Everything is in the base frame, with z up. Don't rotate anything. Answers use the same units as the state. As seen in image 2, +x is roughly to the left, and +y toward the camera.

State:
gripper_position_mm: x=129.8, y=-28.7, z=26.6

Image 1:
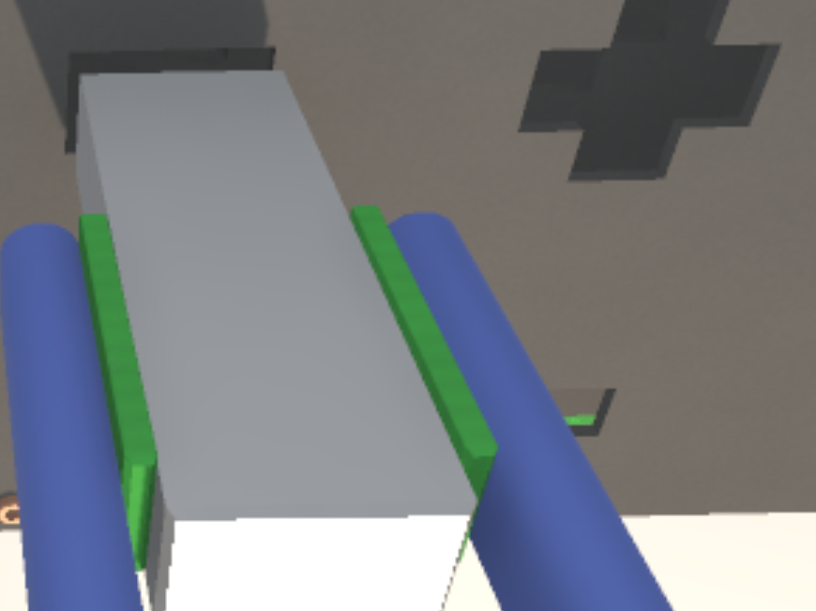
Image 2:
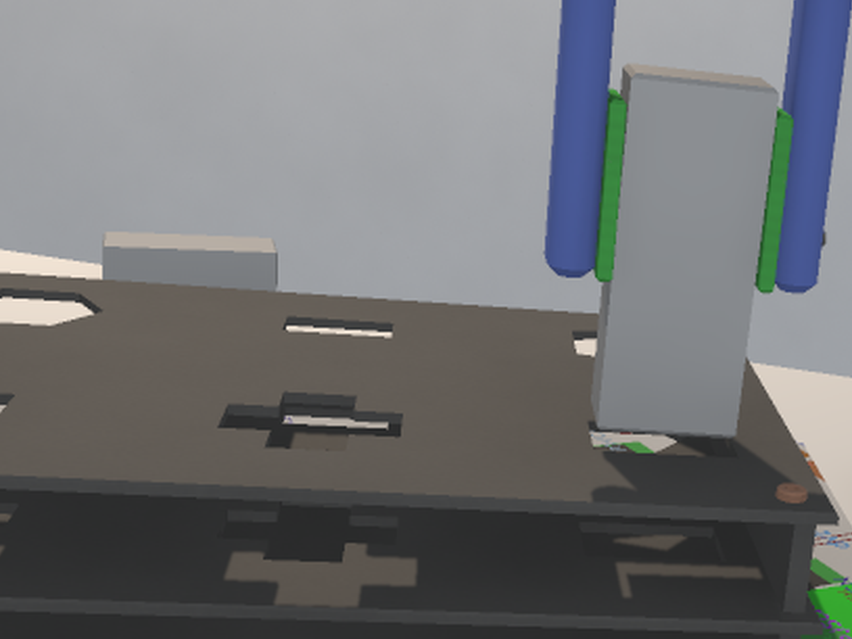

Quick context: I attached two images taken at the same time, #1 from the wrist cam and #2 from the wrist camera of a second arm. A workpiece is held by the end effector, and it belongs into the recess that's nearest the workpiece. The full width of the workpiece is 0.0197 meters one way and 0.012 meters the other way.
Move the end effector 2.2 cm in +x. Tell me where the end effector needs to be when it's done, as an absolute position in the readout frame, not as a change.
x=151.8, y=-28.7, z=26.6
